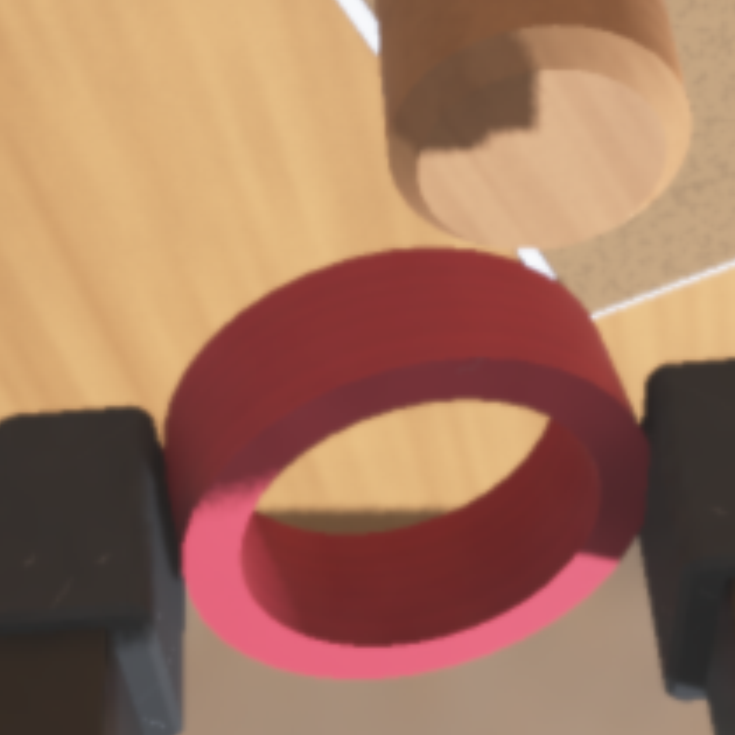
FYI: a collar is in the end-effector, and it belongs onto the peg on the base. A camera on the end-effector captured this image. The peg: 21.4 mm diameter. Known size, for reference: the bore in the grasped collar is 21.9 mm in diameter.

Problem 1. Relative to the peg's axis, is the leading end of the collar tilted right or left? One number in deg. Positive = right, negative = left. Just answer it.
-10
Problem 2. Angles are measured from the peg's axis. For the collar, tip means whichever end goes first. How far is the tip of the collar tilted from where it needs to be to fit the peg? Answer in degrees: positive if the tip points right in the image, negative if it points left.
-10°
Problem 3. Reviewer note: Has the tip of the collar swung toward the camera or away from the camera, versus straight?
The tip has swung 5° away from the camera.
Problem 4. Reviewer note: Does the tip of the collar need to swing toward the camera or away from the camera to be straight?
The tip needs to swing 5° toward the camera.
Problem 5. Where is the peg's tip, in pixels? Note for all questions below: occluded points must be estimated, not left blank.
(542,164)
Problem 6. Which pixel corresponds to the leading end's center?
(387,418)
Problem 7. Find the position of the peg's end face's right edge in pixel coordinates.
(666,149)
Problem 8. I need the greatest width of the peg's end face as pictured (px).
250 px
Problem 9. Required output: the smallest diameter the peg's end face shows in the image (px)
177 px
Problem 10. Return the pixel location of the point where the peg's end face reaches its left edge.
(418,180)
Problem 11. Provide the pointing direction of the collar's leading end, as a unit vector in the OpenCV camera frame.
[-0.22, -0.71, 0.66]
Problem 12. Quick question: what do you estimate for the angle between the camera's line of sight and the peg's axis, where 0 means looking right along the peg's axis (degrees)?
45°
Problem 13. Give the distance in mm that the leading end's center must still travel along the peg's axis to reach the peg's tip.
21 mm
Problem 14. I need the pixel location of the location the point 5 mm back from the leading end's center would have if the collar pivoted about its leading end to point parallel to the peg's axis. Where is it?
(392,483)
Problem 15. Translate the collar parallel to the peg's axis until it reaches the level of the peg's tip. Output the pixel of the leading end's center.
(369,179)
